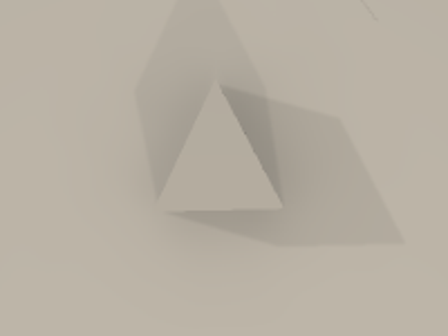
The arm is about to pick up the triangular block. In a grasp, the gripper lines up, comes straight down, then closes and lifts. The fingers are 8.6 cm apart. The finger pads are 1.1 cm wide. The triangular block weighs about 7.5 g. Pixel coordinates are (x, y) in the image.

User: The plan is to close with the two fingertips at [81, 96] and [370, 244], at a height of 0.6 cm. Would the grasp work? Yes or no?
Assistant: Yes
